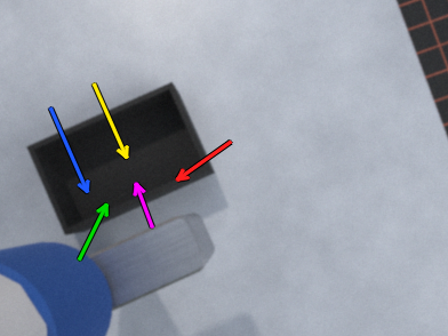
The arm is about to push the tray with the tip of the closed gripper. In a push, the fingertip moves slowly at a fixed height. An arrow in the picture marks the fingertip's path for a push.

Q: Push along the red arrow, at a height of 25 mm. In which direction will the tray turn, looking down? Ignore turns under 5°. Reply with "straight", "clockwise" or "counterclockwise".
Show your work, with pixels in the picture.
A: The push goes from (230, 142) to (177, 179).
In the picture, it goes mostly left.
The center of mass is at (127, 161). Projected to the push's height, it's at (123, 159).
The push's line passes below the center of mass.
Pushing left, below the center of mass, turns it clockwise.
Answer: clockwise
